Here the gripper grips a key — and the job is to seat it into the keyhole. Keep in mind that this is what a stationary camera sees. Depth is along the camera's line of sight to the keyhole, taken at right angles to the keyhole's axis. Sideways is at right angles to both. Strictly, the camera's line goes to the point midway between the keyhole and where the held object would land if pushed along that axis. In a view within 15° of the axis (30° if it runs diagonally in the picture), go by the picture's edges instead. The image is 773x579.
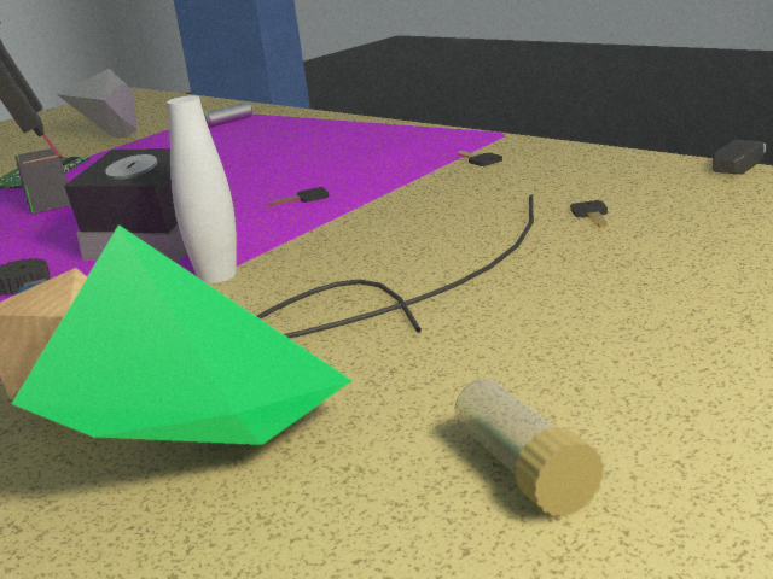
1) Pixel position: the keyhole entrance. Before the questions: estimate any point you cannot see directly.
(131,165)

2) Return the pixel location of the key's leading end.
(61,156)

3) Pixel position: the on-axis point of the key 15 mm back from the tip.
(46,137)

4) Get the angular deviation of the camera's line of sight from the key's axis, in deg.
60.4

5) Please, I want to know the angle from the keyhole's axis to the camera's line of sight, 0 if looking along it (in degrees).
70.3

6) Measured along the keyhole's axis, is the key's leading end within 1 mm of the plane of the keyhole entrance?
No

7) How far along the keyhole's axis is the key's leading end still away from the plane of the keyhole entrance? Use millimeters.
14.8 mm

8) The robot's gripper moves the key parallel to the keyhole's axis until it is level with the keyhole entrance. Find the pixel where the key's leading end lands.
(69,180)

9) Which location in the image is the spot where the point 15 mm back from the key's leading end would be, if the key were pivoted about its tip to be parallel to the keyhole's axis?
(53,131)

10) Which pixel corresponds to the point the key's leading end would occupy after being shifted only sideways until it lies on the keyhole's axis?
(123,141)

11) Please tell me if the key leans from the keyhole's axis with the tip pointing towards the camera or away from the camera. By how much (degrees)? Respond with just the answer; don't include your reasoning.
13.0° away

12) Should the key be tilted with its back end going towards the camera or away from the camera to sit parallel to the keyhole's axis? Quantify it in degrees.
13.0° away

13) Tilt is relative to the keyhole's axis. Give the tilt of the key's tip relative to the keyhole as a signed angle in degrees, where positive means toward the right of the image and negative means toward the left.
+15.3°

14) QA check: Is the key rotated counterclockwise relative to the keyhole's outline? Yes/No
Yes

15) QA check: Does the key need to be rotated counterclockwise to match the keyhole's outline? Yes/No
No
